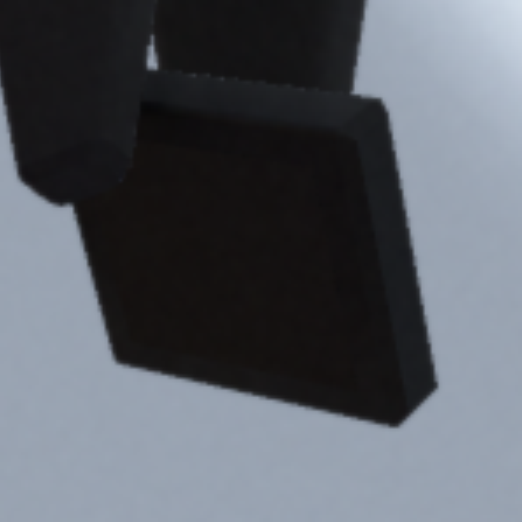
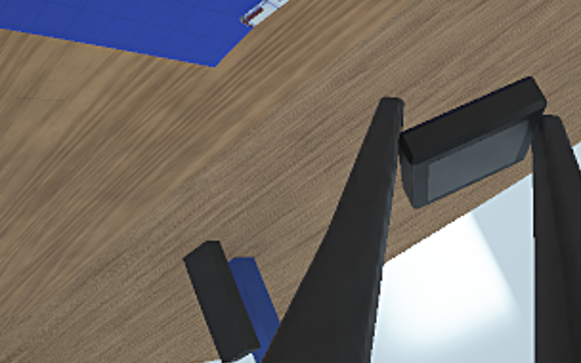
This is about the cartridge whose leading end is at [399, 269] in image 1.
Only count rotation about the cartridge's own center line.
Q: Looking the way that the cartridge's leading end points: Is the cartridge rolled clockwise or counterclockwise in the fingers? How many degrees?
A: Counterclockwise, 31 degrees
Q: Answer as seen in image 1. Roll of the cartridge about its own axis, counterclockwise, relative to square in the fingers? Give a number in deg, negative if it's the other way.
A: -31
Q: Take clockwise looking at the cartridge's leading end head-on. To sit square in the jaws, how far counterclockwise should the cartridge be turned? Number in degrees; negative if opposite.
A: 31
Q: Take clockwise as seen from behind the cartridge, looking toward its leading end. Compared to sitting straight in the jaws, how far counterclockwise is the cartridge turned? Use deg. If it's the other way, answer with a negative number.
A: 31
